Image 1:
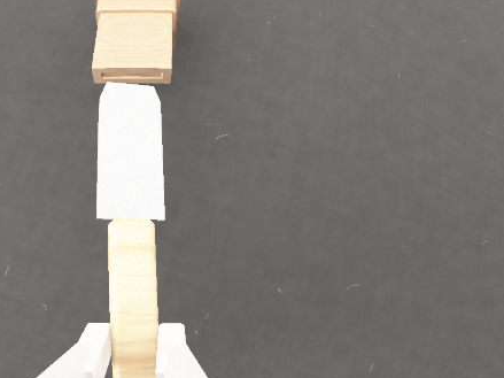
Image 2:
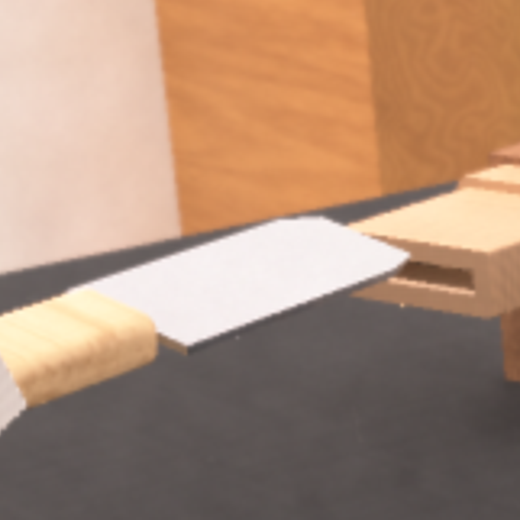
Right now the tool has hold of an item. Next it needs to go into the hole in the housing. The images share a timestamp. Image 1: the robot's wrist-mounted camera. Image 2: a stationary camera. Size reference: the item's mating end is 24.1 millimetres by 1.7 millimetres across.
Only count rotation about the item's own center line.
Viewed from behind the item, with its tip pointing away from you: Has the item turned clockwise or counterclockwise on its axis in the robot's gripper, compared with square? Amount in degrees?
clockwise, 16.1°
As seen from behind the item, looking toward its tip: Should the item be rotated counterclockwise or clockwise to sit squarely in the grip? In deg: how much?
counterclockwise, 16.1°
